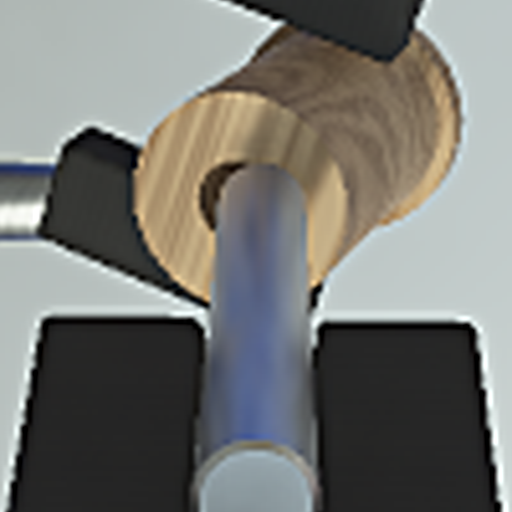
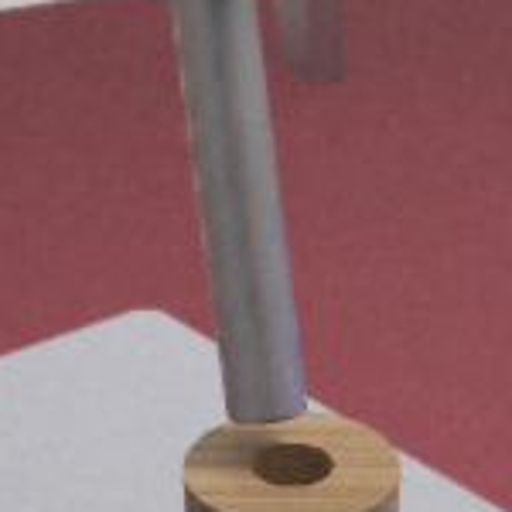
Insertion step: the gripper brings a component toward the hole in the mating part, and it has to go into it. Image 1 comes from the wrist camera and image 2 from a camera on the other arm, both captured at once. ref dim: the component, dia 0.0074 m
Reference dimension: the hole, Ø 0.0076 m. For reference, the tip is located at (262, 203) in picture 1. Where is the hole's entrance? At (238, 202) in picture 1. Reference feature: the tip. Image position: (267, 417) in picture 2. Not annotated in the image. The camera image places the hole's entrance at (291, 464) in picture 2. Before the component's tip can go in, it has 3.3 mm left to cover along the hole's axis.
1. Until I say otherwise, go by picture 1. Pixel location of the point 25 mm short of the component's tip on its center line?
(260, 296)
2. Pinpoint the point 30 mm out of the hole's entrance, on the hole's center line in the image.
(96, 313)
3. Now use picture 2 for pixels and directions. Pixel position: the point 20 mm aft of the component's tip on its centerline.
(238, 197)
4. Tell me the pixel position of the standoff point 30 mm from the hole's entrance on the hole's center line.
(292, 146)
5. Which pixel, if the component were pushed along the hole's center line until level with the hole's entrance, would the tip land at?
(268, 448)
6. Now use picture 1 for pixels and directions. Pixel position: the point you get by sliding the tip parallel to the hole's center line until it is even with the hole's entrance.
(275, 193)
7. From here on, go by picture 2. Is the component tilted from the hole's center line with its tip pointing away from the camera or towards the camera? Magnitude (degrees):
19° towards
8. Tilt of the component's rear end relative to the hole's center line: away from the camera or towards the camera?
away
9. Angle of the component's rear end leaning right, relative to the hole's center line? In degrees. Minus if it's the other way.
-7
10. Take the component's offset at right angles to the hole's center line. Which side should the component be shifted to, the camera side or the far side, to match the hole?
The camera side, 3 mm.
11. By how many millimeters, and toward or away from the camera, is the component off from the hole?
3 mm away from the camera.
